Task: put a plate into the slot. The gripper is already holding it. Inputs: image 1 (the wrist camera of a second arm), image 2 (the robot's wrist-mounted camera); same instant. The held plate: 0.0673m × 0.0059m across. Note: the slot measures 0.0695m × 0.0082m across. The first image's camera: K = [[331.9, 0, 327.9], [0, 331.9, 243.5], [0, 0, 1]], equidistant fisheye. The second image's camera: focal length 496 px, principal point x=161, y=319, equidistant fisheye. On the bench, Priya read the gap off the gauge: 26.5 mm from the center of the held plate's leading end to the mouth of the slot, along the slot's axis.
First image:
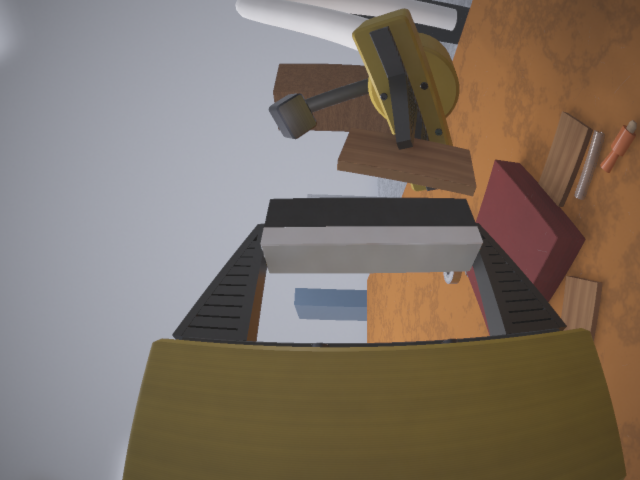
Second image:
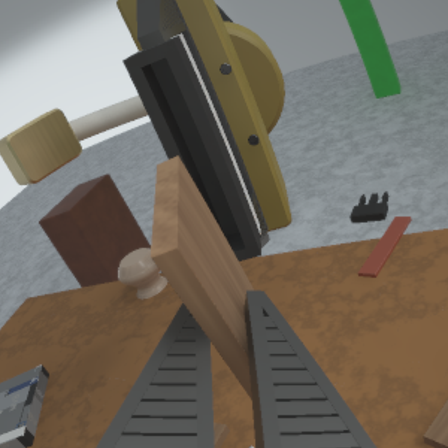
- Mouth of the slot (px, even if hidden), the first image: x=369, y=213
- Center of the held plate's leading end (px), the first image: x=406, y=177
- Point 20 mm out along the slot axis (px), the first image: x=366, y=182
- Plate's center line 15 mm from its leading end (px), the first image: x=408, y=161
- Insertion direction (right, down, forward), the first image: [-0.02, 0.75, -0.66]
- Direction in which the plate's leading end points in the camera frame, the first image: [-0.24, 0.71, -0.66]
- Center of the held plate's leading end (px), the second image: x=221, y=251
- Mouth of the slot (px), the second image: x=197, y=162
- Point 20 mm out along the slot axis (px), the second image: x=191, y=184
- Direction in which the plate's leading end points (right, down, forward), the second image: [0.03, -0.75, 0.66]
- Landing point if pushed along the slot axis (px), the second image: x=225, y=212
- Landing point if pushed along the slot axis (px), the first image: x=416, y=216
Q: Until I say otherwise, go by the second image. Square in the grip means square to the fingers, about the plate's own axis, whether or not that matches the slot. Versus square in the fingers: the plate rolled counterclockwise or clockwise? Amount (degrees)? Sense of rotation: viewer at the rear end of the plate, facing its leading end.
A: 27 degrees counterclockwise
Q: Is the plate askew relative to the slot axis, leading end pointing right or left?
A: Left
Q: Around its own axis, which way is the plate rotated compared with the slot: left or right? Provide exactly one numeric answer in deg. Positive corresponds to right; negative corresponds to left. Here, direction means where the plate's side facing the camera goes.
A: -3
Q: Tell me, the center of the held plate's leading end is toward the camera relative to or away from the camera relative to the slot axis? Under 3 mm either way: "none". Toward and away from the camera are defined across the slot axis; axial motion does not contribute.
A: Away
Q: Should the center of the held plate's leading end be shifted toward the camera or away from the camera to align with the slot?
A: Toward
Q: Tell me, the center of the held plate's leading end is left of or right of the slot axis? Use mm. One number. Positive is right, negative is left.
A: 11.4
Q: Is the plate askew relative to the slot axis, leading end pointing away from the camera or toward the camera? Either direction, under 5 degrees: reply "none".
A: Toward
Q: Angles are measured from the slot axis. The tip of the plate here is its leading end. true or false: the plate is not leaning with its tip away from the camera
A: true
